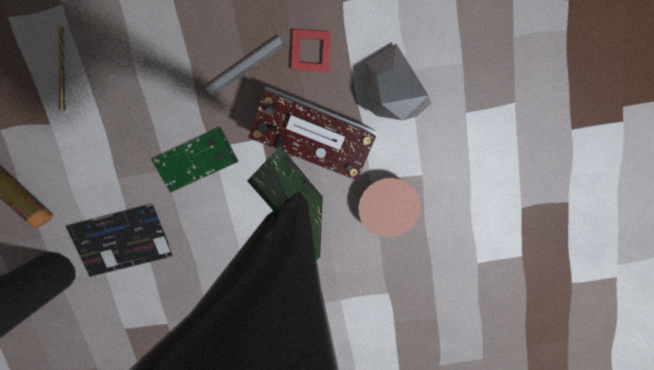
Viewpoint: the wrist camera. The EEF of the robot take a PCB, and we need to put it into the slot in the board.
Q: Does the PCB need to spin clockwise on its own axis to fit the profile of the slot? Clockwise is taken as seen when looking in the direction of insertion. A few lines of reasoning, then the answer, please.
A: Across its leading end, its midline runs from [279, 146] to [321, 197]
Matched to the slot, that would run from [269, 160] to [331, 184]
So it's rolled about 30° clockwise
=> No
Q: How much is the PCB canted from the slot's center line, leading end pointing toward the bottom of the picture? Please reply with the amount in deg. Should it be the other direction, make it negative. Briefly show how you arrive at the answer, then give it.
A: Leading end at [300, 172]
30 mm back along its center line: [295, 187]
If it were straight, that would be at [295, 187]
The difference has a component of 0.0 px toward the bottom of the picture
At about 2.34 px/mm, that's 0.0 / 2.34 = 0.0 mm
Its back end leans asin(0.0 / 30) = 0° that way
=> 0
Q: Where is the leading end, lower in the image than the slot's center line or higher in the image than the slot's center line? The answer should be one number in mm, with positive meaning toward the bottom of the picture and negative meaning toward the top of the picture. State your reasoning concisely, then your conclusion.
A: Leading end at [300, 172], slot at [315, 132]
Gap along the axis ≈ 81.8 mm
Pushed straight in, it lands at [309, 148]
Its miss has a component of 15.6 px toward the bottom of the picture
Scale that way ≈ 1.39 px/mm
Offset = 15.6 / 1.39 = 11.2 mm
=> 11.2
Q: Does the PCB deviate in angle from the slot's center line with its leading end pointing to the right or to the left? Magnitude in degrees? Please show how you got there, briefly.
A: Leading end at [300, 172]
30 mm back along its center line: [295, 187]
If it were straight, that would be at [295, 187]
The difference has a component of 0.0 px to the left
At about 2.42 px/mm, that's 0.0 / 2.42 = 0.0 mm
Its back end leans asin(0.0 / 30) = 0° that way
=> 0 deg
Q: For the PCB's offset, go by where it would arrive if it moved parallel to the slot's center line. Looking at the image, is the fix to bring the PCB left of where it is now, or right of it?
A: The fix is to bring it right.
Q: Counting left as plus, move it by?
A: -4.9 mm
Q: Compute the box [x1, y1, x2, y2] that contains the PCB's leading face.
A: [278, 145, 322, 198]
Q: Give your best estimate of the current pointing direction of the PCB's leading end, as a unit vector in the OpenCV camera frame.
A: [0.00, -0.25, 0.97]
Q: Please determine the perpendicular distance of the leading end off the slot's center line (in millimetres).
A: 12.3
